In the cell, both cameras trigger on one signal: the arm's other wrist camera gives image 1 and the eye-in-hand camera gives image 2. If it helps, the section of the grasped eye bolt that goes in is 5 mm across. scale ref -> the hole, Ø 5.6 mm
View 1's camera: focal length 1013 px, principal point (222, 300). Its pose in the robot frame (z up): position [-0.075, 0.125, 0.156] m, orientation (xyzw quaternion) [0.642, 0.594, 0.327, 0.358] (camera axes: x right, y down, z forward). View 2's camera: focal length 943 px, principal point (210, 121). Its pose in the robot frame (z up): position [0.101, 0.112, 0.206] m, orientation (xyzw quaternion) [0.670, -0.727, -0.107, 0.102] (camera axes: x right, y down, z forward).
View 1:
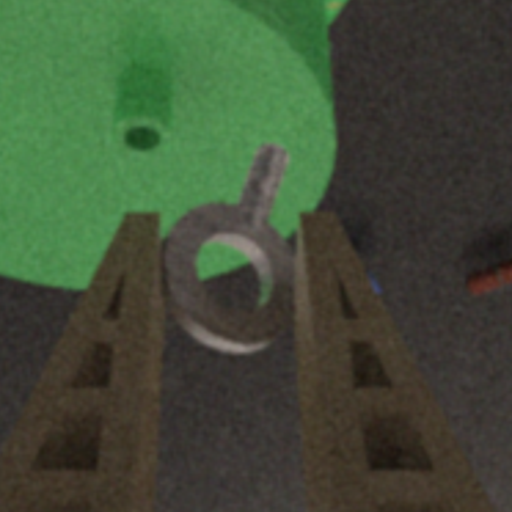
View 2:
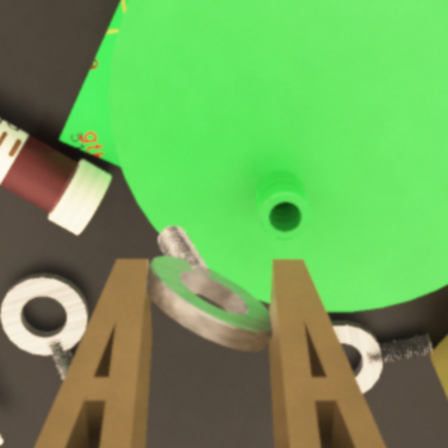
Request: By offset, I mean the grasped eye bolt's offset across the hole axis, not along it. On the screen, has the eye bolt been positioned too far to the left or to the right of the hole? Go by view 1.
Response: It has been positioned too far to the right.
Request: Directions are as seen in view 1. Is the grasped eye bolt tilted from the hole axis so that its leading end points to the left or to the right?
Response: right
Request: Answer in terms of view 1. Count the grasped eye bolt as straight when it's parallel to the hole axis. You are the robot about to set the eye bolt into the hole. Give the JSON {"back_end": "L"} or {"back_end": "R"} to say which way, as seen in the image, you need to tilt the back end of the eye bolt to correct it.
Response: {"back_end": "R"}
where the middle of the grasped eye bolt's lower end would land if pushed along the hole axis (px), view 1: (272, 130)
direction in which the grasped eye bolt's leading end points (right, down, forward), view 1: [0.28, -0.80, 0.52]
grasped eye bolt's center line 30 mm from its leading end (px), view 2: (225, 327)
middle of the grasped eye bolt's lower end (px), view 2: (172, 238)
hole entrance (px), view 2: (285, 217)
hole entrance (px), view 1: (142, 138)
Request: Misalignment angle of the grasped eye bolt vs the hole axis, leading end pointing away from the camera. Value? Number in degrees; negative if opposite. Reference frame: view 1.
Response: 1
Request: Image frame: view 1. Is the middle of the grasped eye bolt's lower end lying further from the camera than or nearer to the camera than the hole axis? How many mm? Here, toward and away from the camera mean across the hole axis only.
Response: nearer, 2.4 mm
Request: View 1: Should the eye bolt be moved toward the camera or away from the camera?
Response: away from the camera
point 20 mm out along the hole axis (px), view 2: (296, 268)
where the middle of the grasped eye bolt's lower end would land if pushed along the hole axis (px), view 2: (172, 227)
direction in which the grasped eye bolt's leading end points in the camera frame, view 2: [-0.28, -0.30, 0.91]
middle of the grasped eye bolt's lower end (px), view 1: (273, 154)
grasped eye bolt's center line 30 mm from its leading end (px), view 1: (213, 324)
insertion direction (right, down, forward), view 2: [0.00, -0.29, 0.96]
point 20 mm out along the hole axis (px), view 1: (135, 249)
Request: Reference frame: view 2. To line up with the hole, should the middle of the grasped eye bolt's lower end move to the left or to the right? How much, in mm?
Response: right, 19.3 mm
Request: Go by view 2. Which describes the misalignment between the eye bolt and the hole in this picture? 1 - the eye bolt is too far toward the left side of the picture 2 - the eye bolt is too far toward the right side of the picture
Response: 1
